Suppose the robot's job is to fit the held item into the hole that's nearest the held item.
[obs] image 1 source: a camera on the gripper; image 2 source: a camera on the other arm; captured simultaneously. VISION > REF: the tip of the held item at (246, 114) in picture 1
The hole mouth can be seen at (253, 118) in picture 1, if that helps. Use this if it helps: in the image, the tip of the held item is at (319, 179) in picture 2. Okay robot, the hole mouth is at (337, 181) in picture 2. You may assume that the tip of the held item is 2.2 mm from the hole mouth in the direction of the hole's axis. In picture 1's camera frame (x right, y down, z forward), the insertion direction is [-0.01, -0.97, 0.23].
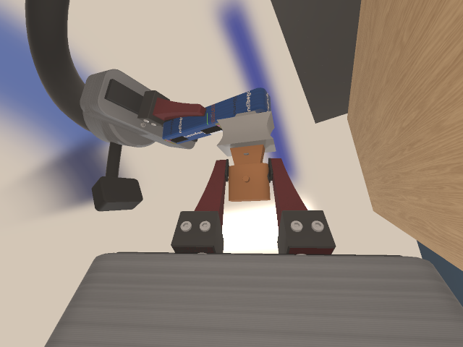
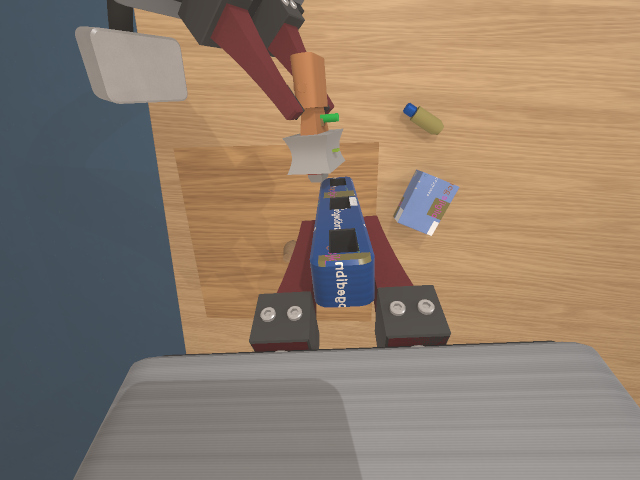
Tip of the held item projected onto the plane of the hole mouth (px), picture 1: (246, 111)
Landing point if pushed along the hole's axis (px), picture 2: (320, 183)
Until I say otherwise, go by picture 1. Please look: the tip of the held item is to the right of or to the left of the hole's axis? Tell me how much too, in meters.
0.0046 m left
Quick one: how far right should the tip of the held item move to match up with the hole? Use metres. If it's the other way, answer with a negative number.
0.0046
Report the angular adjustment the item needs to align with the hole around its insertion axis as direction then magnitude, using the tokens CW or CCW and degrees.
CCW 15
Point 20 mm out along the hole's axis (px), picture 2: (335, 146)
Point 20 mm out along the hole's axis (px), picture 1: (253, 142)
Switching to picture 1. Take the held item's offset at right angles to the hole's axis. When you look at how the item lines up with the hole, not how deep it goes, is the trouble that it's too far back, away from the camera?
No
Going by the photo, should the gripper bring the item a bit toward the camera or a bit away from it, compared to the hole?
A bit away from the camera, 9.5 mm.
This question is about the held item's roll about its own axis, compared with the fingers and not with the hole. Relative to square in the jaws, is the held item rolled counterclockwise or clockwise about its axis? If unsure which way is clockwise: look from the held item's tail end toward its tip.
Counterclockwise
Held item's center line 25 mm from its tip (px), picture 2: (315, 134)
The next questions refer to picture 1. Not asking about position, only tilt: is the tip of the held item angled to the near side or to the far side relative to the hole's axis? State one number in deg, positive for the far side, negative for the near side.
0
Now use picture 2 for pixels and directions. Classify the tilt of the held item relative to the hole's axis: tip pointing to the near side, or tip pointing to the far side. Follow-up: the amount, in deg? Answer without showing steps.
0°
